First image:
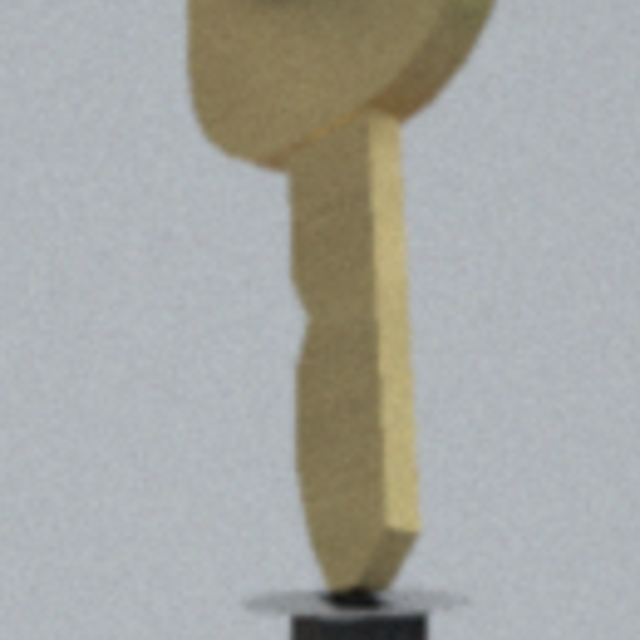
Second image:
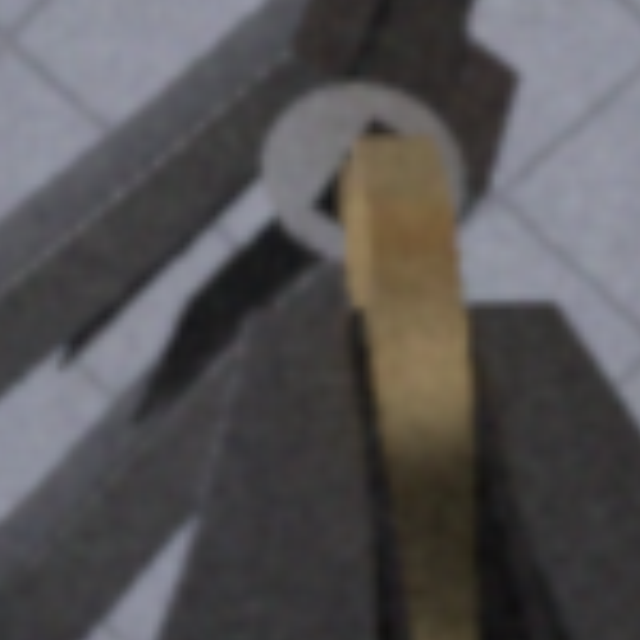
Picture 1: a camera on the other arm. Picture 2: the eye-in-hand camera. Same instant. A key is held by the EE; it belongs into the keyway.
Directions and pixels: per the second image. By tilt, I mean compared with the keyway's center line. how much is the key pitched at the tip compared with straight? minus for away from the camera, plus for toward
-15°
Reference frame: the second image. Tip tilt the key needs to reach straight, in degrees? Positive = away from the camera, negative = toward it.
-15°
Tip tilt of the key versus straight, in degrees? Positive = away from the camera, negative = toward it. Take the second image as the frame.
+15°
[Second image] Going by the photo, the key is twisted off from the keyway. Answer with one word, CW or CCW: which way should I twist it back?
CW
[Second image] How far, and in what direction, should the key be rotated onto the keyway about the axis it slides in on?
33 degrees clockwise
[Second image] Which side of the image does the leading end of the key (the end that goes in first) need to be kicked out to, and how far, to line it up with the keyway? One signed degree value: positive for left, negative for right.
-7°
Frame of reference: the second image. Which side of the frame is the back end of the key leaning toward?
Right
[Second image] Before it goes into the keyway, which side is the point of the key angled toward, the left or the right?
It's angled toward the left.
